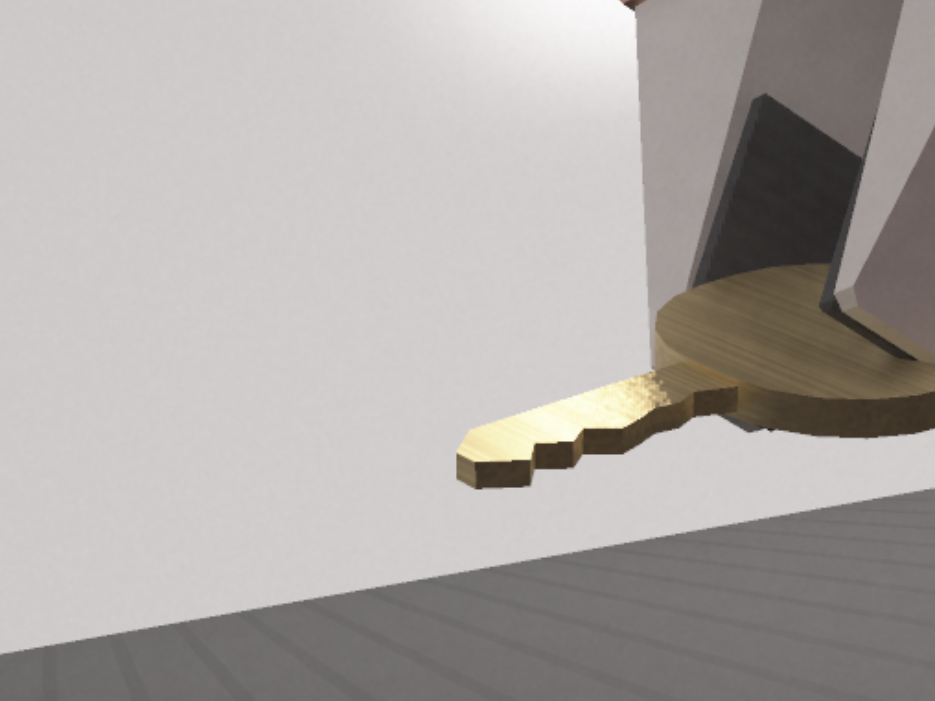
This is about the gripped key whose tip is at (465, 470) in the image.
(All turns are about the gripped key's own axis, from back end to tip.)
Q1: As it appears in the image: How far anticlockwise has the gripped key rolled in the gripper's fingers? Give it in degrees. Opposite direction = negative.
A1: -31
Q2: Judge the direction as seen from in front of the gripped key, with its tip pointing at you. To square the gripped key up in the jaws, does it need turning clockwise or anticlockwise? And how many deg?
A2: anticlockwise, 31°
